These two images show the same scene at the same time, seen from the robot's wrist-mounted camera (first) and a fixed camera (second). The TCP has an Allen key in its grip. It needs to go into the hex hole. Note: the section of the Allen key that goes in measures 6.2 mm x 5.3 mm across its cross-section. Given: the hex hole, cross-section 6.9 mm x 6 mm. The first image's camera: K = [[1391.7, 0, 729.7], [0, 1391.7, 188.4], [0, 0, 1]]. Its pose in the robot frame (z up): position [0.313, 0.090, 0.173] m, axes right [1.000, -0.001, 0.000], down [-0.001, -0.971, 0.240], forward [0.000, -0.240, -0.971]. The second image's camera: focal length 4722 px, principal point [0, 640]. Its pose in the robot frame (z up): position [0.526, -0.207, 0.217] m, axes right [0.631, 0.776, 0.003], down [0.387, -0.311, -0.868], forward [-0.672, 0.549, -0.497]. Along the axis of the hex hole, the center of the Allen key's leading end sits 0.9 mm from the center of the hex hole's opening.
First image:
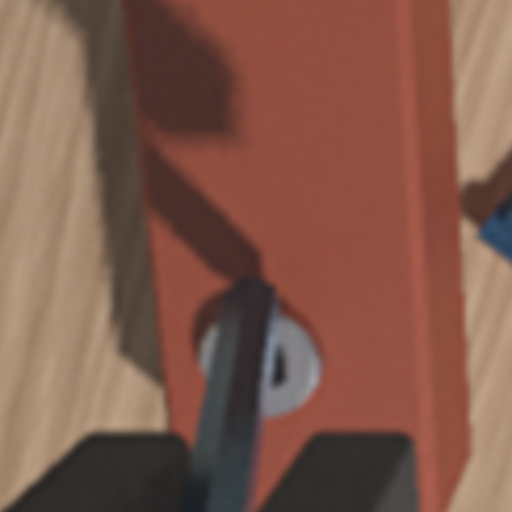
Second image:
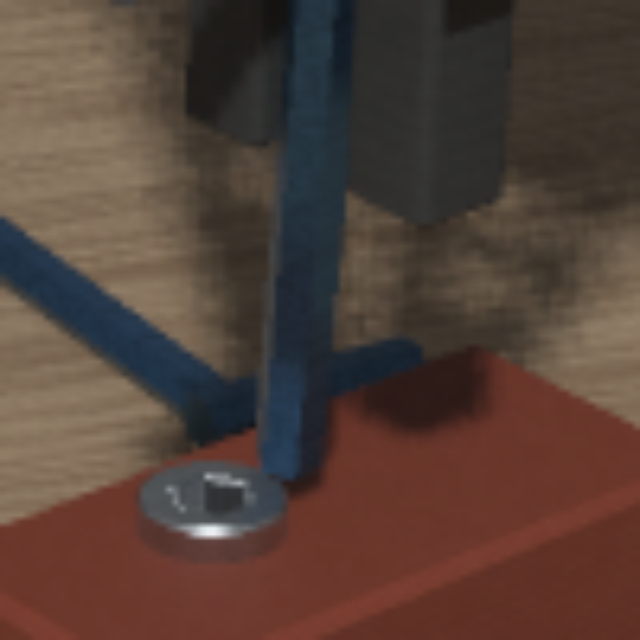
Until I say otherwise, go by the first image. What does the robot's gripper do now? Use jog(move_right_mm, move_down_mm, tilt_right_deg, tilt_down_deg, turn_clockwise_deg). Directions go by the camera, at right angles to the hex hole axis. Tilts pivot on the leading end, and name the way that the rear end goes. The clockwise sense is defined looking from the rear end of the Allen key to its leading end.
jog(-0.5, 8.2, -13, -10, 0)
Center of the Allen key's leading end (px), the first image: [253, 298]
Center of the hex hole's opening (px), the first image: [257, 365]
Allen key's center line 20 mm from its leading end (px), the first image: [236, 393]
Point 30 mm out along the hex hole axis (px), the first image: [148, 485]
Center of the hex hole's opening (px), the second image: [213, 494]
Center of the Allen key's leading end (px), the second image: [288, 459]
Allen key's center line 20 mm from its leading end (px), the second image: [302, 287]
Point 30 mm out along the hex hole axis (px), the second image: [222, 174]
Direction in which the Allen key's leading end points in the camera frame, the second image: [-0.02, 0.69, 0.72]
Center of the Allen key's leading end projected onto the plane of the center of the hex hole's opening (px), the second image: [287, 468]
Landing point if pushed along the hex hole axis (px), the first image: [255, 295]
